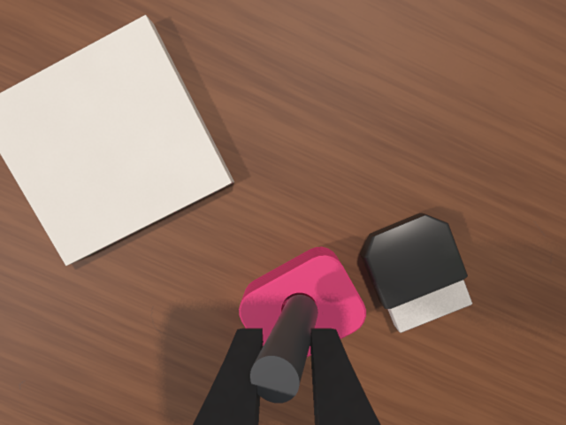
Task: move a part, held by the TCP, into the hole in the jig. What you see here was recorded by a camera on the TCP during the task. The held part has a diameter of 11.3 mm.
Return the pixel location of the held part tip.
[301, 311]
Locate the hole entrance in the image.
[299, 310]
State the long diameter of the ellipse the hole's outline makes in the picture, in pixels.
36 px
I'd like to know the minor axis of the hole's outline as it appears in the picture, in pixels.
35 px
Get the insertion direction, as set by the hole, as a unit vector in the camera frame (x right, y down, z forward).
[0.00, -0.11, 0.99]
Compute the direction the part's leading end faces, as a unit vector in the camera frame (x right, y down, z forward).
[0.21, -0.12, 0.97]
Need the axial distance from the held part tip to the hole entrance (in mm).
12.0 mm
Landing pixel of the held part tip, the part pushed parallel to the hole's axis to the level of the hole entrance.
[299, 297]
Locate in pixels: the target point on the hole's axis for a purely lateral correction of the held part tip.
[300, 325]
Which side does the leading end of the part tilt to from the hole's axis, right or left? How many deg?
right, 12°
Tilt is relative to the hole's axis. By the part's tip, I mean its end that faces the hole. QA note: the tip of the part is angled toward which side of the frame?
Right
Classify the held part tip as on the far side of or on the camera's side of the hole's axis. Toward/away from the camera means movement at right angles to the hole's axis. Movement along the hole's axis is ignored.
camera's side
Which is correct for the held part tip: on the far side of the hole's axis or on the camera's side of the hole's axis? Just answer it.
camera's side
